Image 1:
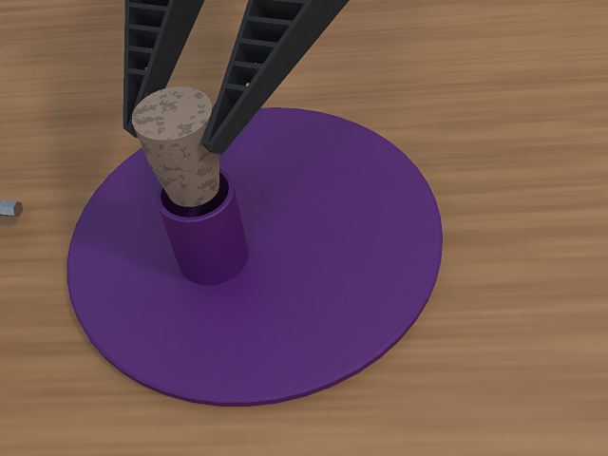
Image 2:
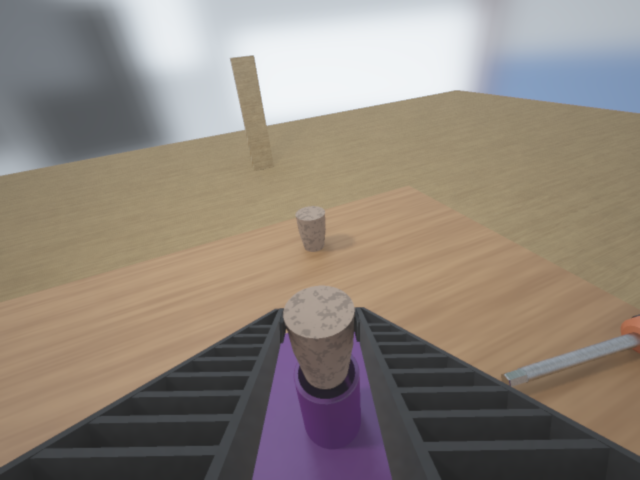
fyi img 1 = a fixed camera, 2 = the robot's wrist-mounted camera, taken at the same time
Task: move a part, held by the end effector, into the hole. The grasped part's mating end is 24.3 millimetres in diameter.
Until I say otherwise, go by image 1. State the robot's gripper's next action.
It's lined up and straight, so guide it straight in.
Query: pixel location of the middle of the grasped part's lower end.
[193, 187]
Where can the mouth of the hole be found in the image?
[194, 191]
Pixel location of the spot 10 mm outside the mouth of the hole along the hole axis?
[189, 171]
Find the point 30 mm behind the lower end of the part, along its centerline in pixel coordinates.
[175, 123]
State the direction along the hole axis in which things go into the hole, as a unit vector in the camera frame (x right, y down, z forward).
[0.08, 0.64, 0.76]
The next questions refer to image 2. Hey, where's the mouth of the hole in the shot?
[326, 371]
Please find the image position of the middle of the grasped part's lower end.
[325, 368]
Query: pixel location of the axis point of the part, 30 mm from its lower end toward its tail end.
[319, 318]
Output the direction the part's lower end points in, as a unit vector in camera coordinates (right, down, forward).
[0.08, 0.83, 0.55]
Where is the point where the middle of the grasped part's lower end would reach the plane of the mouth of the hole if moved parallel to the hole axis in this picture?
[326, 371]
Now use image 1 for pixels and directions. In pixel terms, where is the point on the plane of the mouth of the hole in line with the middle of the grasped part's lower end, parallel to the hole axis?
[194, 191]
